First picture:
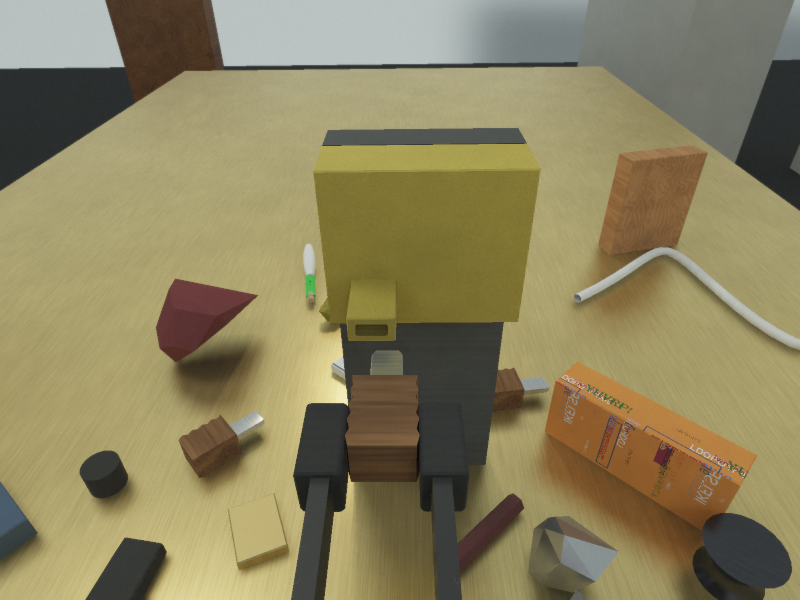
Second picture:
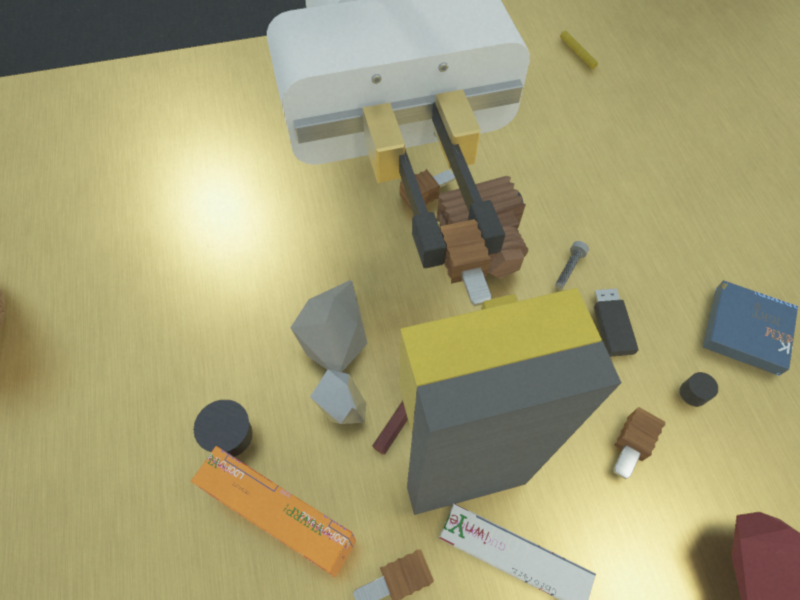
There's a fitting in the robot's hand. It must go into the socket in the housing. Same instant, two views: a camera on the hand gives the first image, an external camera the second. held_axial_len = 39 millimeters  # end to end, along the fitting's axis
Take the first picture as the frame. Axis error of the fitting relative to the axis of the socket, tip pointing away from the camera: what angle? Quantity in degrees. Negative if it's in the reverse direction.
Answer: 0

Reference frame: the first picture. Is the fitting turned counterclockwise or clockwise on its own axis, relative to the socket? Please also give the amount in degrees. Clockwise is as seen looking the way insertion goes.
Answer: 0 degrees

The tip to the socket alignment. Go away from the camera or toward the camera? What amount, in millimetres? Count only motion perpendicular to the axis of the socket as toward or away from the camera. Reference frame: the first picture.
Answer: toward, 6 mm

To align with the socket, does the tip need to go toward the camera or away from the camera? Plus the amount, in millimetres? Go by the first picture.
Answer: toward, 6 mm
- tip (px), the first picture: (387, 353)
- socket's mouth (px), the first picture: (371, 330)
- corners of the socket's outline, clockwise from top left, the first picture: (354, 324), (387, 324), (388, 335), (355, 335)
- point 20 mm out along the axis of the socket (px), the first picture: (367, 378)
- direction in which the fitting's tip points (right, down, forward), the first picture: [0.01, -0.58, 0.81]
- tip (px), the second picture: (482, 303)
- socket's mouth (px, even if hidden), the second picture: (497, 301)
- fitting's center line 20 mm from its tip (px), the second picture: (468, 265)
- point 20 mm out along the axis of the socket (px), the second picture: (482, 262)
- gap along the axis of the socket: 4 mm
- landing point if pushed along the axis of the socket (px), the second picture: (485, 310)
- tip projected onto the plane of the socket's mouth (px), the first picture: (387, 345)
